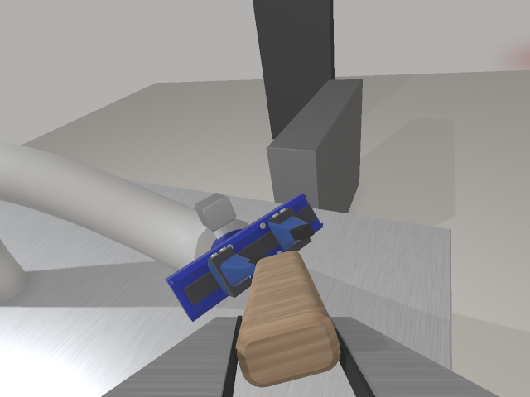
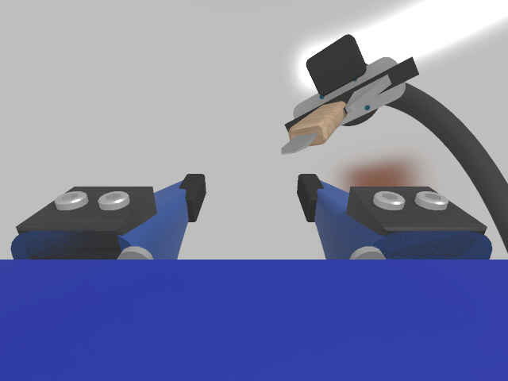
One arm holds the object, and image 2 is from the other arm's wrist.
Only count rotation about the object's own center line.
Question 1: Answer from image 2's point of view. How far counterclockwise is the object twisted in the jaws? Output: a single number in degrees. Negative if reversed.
-16
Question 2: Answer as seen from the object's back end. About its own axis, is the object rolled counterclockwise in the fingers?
yes
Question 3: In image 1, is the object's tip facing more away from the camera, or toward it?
away
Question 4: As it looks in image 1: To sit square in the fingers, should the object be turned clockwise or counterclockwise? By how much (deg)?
16° clockwise
